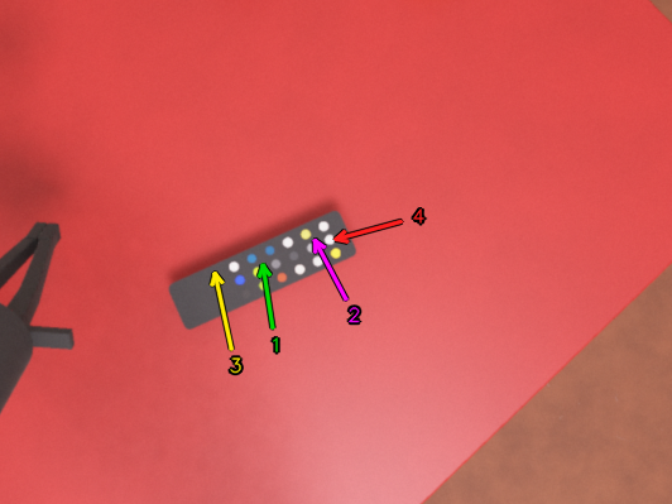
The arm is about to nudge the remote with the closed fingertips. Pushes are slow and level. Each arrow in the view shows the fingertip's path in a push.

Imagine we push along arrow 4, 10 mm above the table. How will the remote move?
It slides along with almost no turn.
